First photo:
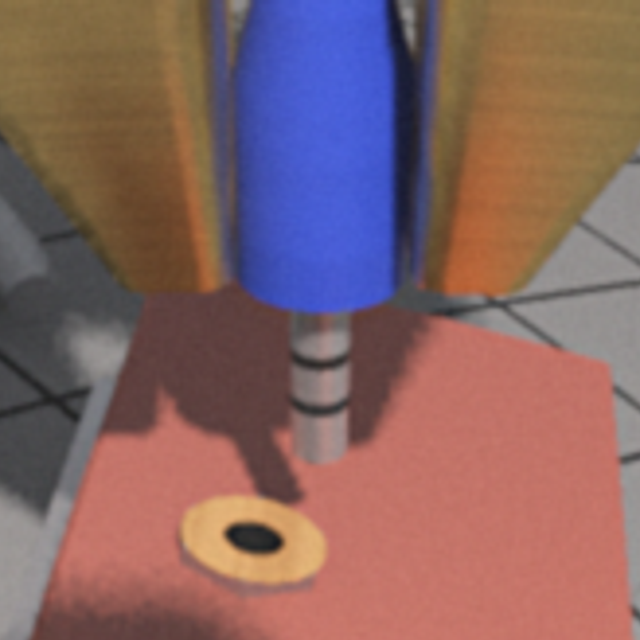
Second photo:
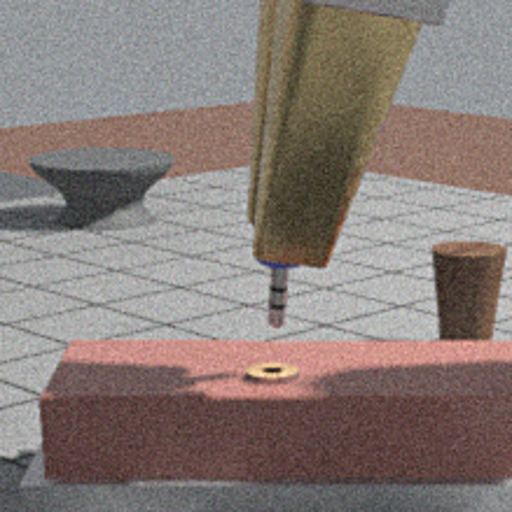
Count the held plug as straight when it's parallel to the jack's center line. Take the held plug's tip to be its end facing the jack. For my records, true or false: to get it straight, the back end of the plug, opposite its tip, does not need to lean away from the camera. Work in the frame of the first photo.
False

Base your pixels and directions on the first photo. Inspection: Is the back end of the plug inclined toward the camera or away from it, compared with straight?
The back end is inclined 5° toward the camera.

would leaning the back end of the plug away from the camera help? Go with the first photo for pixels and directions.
yes

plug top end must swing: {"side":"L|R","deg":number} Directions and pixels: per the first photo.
{"side":"R","deg":11}

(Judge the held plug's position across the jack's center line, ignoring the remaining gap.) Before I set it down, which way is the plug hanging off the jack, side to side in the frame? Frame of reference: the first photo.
Right

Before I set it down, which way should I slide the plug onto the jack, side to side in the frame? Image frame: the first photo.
Left

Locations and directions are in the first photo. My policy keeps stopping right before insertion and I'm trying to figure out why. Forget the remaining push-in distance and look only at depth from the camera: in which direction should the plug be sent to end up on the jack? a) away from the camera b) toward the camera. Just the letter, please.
a

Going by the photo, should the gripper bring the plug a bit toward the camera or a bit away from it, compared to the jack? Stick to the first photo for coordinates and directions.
A bit away from the camera, 0.7 mm.

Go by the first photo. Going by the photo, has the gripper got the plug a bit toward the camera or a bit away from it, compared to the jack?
A bit toward the camera, 0.7 mm.
